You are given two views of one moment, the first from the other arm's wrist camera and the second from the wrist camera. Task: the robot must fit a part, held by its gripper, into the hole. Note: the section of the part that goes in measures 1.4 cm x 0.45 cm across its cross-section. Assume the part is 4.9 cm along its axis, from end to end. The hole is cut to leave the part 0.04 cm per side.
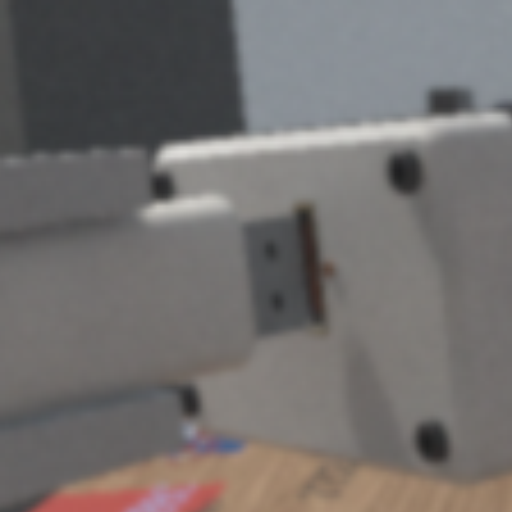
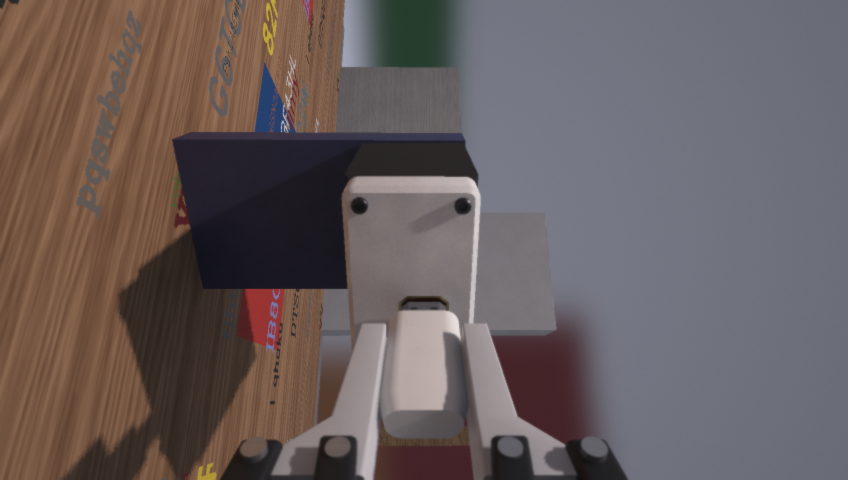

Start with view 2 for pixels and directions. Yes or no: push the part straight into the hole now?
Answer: Yes. It's lined up and straight, so push it straight in.
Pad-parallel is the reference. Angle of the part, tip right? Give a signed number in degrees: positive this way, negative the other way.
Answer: 0.0
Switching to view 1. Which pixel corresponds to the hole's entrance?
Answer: x=306, y=268
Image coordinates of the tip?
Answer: x=294, y=270
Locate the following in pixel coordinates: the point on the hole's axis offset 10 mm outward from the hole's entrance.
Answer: x=235, y=280
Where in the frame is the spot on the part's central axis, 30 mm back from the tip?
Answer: x=69, y=312
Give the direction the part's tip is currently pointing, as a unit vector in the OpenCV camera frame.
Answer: [0.80, -0.23, 0.56]
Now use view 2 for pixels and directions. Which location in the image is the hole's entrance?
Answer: x=424, y=305
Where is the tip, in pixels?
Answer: x=424, y=307
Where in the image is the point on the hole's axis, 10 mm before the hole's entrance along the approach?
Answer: x=424, y=322
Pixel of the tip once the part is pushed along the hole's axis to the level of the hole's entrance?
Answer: x=423, y=304
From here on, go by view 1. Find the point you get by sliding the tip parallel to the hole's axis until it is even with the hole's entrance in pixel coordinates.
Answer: x=306, y=268
